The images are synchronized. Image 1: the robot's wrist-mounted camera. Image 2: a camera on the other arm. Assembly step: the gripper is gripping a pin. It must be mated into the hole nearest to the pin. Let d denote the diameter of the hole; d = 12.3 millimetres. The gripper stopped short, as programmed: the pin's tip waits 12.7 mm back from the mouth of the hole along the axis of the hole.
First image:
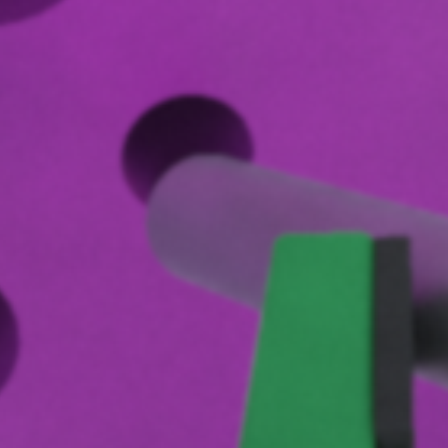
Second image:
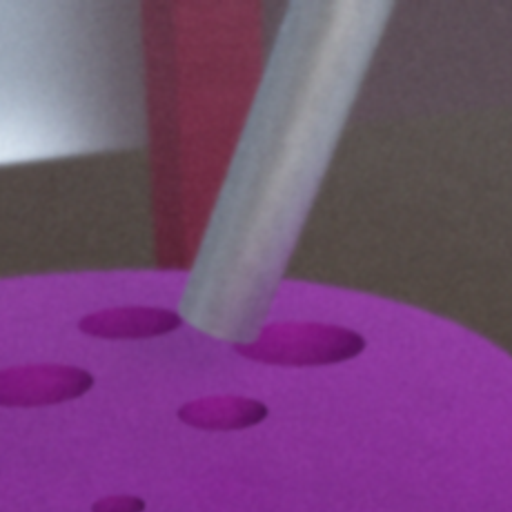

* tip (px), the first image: (206, 218)
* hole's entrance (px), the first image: (187, 155)
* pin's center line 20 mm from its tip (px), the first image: (295, 249)
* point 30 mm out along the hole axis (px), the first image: (234, 312)
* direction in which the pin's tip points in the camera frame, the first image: [-0.47, -0.01, 0.88]
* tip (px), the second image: (218, 322)
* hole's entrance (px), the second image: (222, 412)
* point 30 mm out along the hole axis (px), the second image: (215, 185)
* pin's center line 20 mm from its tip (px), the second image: (275, 175)
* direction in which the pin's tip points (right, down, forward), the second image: [-0.37, 0.80, 0.47]
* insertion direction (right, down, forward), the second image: [0.01, 0.88, 0.48]
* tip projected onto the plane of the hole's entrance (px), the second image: (221, 412)
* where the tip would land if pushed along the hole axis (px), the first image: (187, 157)
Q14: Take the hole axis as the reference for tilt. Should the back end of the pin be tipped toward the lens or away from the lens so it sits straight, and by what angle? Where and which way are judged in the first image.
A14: Away from the lens, 14°
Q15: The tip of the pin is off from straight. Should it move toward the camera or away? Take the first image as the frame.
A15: toward
